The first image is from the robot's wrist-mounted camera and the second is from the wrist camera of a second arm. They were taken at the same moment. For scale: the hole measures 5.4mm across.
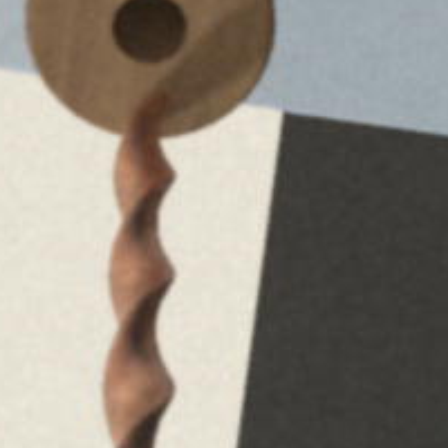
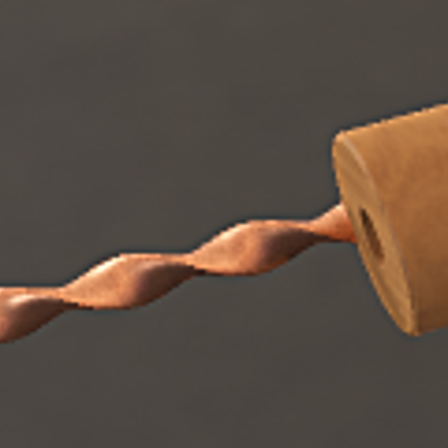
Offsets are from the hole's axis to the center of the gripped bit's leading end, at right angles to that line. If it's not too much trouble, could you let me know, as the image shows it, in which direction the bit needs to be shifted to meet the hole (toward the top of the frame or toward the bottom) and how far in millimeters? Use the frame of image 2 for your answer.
Toward the bottom of the frame, 1.7 mm

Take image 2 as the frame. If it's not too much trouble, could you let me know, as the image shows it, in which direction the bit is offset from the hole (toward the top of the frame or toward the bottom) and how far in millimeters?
Toward the top of the frame, 1.7 mm

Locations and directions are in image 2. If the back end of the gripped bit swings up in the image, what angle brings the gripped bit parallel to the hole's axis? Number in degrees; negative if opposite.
-1

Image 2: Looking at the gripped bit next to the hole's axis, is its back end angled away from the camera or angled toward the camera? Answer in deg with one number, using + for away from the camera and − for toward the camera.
+6

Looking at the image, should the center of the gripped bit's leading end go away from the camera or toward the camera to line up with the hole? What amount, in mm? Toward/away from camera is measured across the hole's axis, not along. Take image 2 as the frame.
6.2 mm toward

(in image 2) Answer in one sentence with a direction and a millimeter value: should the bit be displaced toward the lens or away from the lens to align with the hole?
It should be displaced 6.2 mm toward the lens.

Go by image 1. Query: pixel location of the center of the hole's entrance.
x=149, y=28

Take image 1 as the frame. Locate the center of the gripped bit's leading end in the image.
x=146, y=113

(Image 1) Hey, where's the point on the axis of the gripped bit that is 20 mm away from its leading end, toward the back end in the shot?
x=142, y=282

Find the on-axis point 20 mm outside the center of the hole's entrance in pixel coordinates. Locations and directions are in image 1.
x=142, y=161

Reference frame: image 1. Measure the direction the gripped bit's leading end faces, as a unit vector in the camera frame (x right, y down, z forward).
[0.01, -0.67, 0.74]

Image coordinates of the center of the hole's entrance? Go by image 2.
x=372, y=238

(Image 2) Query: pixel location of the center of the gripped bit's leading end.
x=349, y=223

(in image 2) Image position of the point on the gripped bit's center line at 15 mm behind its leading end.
x=184, y=267

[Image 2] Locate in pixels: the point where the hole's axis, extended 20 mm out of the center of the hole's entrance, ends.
x=149, y=303

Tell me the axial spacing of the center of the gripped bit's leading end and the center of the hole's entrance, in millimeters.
0.3

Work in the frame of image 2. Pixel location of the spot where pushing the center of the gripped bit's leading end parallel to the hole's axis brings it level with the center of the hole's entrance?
x=353, y=222

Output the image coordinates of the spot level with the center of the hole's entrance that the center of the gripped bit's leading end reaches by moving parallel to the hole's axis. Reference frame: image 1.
x=146, y=110

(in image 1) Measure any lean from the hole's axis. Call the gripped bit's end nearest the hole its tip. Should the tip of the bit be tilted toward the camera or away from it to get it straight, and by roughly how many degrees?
Away from the camera, 6°
